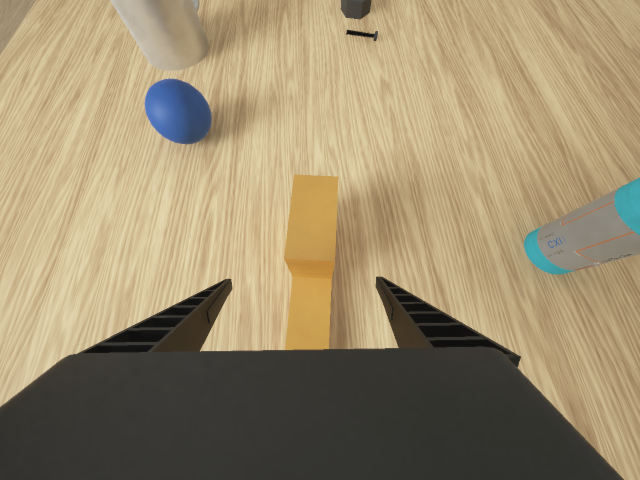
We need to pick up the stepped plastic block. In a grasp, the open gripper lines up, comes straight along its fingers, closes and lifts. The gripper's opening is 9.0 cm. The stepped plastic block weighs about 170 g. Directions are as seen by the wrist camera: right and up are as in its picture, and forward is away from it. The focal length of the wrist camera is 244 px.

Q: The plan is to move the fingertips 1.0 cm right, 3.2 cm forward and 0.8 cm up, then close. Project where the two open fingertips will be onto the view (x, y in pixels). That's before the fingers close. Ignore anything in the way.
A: (260, 265) and (378, 264)

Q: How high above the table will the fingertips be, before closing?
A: 3.6 cm

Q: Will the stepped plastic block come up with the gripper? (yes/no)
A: yes
